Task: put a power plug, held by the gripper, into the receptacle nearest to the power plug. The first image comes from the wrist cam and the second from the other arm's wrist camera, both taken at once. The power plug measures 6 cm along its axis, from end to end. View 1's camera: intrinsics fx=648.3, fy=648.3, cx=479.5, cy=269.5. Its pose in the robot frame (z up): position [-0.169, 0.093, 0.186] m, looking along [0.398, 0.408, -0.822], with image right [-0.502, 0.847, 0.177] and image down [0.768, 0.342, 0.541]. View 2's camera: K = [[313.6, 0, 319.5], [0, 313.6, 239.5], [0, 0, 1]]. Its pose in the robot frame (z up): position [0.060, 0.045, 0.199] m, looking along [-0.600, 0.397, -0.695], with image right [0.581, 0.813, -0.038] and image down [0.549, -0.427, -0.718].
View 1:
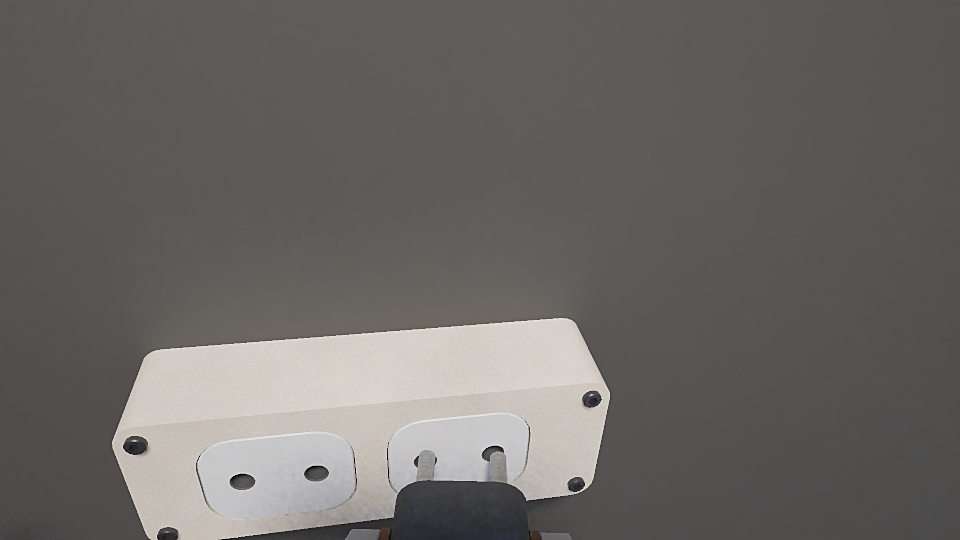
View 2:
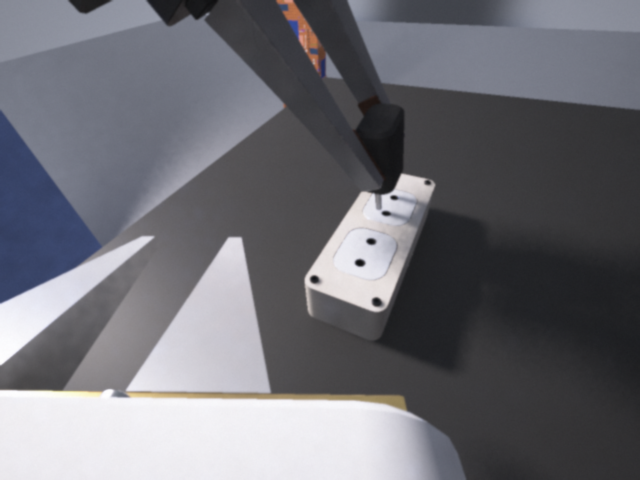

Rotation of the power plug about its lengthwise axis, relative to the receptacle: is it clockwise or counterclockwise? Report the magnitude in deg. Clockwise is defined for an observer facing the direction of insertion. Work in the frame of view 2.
0 deg
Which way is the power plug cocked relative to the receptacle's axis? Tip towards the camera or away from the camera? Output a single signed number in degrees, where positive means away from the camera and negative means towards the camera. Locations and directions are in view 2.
9
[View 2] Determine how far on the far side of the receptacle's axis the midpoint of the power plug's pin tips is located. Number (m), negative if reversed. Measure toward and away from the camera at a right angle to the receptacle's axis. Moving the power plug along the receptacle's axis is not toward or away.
0.001
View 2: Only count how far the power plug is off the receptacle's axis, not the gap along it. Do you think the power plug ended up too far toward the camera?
No
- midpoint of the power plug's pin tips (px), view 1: x=462, y=455
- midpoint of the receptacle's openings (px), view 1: x=459, y=457
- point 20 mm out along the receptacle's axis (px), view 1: x=471, y=518
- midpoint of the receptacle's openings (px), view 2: x=390, y=205
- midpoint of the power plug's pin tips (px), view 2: x=383, y=198
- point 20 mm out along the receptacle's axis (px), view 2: x=394, y=180
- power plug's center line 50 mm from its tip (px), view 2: x=380, y=134
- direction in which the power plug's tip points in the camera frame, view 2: [0.19, 0.62, 0.77]
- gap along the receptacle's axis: 0.004 m
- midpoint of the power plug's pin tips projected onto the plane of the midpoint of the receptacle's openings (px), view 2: x=382, y=203
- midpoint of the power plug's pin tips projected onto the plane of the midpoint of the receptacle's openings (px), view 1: x=460, y=444
